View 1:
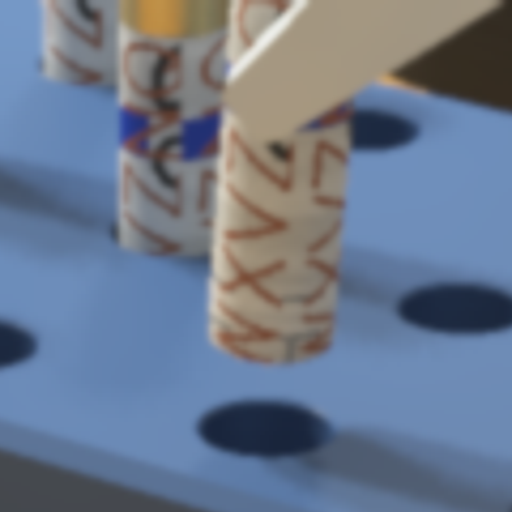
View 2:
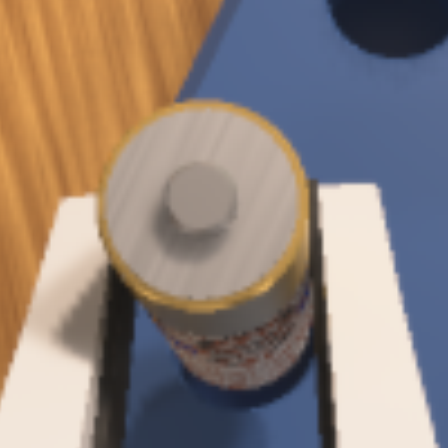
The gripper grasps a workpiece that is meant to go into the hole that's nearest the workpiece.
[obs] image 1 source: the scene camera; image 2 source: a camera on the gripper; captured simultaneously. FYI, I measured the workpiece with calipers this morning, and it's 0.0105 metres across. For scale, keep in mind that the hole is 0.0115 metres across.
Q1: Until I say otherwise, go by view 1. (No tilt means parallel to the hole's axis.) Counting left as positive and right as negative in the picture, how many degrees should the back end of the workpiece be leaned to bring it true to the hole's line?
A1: 3°
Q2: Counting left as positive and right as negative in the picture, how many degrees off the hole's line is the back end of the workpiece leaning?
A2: -3°
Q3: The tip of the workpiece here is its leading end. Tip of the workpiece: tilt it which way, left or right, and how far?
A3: 3° to the right
